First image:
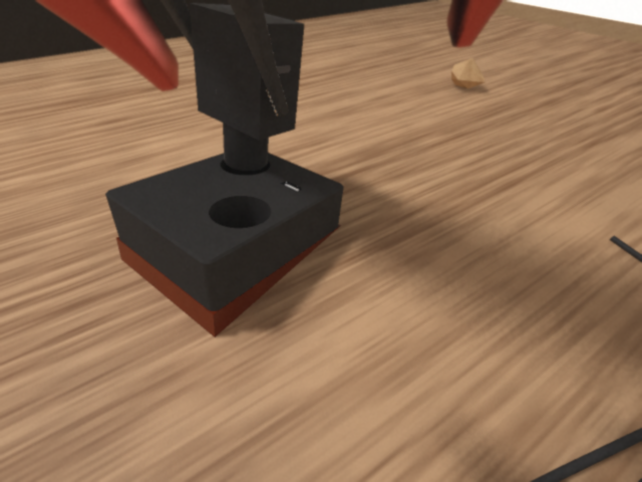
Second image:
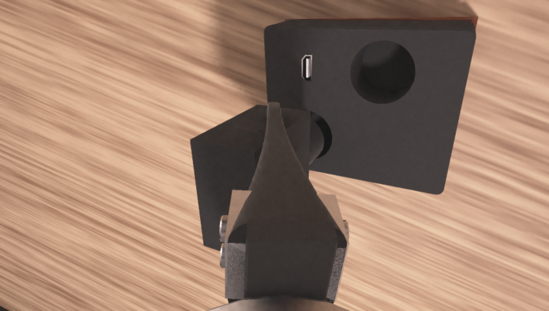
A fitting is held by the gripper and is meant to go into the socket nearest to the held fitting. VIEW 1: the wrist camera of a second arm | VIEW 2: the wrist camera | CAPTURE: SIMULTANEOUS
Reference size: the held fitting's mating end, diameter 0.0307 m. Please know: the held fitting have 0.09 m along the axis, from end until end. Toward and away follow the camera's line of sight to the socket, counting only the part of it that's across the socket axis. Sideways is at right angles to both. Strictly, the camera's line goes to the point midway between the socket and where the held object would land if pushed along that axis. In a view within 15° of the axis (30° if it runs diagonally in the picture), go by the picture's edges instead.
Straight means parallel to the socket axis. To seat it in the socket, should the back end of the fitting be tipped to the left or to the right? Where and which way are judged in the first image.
left
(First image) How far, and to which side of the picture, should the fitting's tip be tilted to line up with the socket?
2° to the right
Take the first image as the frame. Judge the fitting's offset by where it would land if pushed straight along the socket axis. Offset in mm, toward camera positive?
-3.0 mm
